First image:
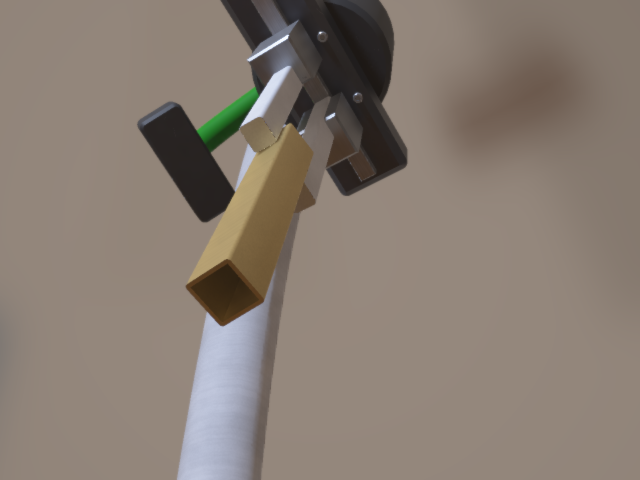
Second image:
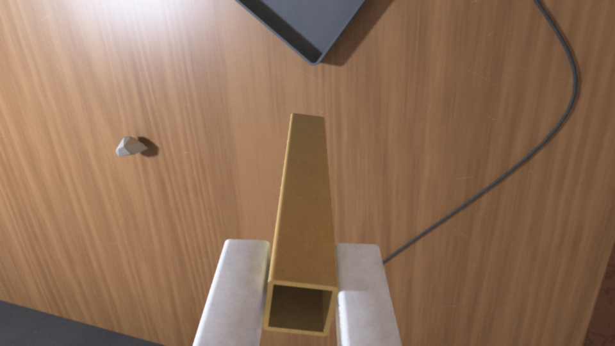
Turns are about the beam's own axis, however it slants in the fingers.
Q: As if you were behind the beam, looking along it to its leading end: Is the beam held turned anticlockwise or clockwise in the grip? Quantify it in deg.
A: Clockwise, 6 deg
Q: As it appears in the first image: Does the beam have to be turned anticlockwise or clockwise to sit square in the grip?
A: Clockwise
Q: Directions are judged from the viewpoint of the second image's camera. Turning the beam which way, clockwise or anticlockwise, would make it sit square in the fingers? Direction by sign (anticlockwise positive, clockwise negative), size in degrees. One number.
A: 6
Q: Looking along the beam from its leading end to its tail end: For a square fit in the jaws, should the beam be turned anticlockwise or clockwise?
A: Clockwise
